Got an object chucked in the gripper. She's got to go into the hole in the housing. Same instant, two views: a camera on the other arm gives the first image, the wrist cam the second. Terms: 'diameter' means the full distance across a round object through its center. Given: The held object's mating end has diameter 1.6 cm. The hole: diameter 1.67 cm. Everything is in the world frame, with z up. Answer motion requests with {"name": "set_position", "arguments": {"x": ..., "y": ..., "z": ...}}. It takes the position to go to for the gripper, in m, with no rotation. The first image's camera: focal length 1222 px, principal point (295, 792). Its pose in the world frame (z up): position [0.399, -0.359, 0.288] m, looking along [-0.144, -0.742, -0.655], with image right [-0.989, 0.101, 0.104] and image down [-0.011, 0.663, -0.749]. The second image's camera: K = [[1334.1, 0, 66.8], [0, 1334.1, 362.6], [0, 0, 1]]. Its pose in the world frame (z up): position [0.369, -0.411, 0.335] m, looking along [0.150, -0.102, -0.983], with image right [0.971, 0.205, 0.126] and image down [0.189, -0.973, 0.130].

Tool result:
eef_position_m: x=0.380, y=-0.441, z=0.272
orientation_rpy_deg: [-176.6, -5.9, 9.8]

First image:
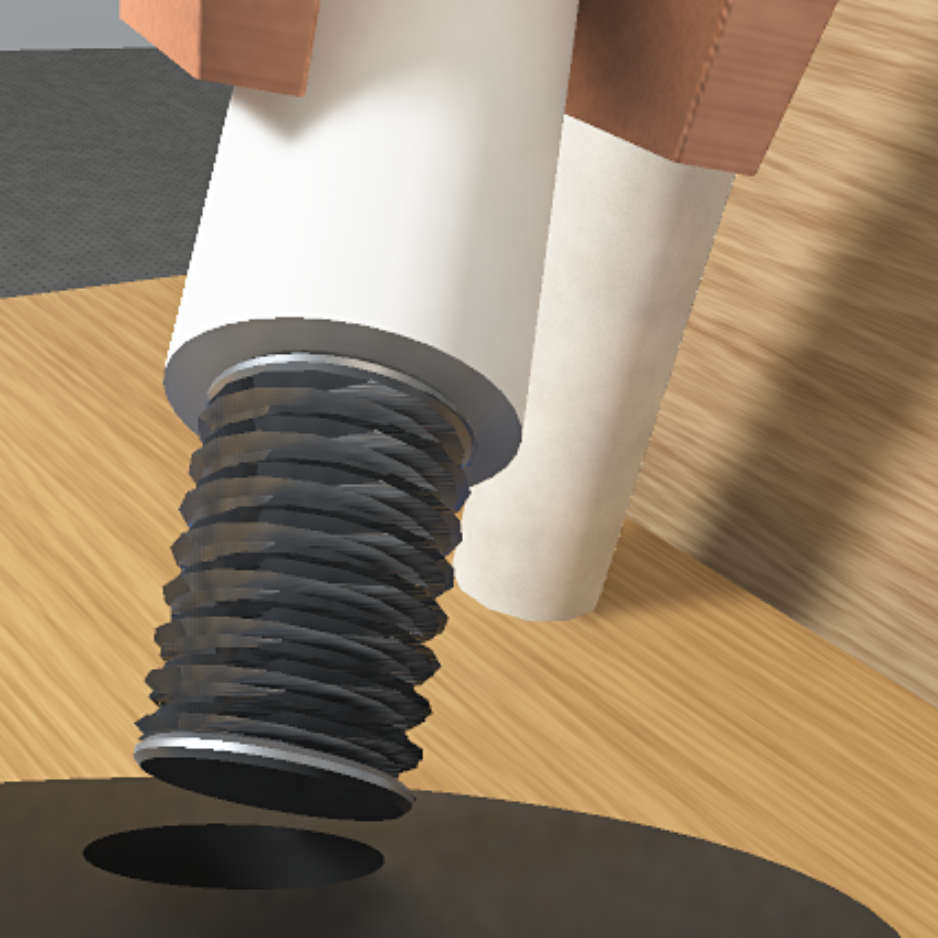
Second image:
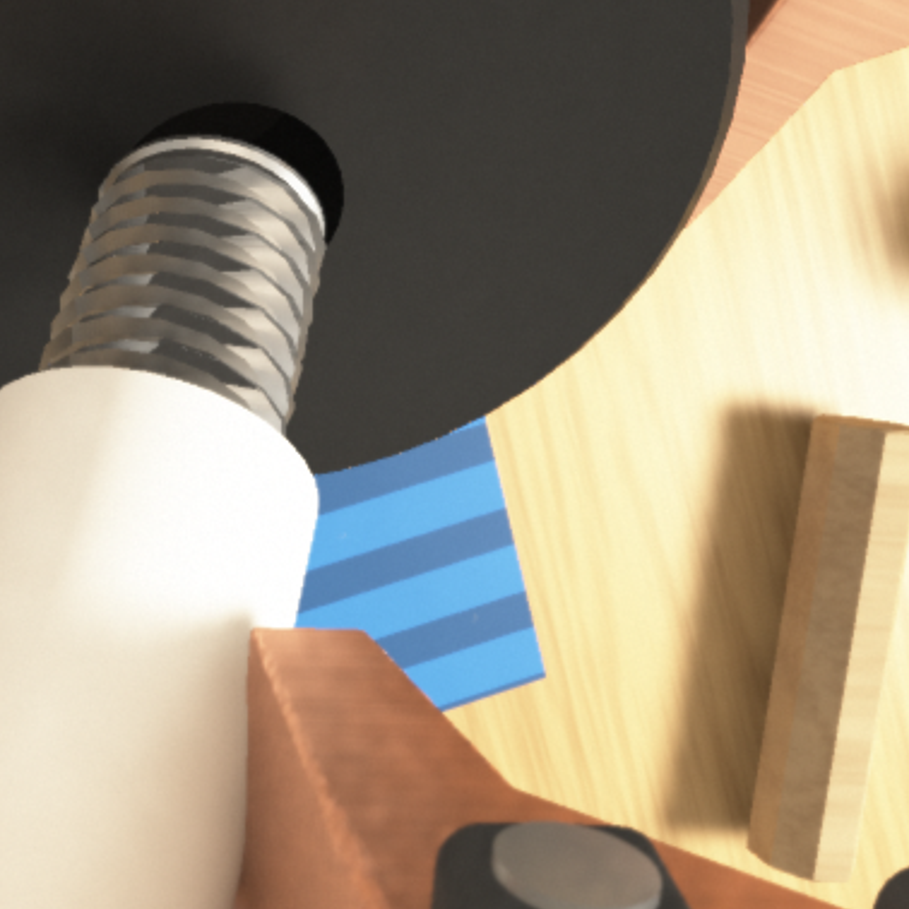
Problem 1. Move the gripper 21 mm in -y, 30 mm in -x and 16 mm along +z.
{"name": "set_position", "arguments": {"x": 0.350, "y": -0.462, "z": 0.288}}
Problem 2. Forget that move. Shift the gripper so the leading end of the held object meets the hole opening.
{"name": "set_position", "arguments": {"x": 0.382, "y": -0.440, "z": 0.268}}
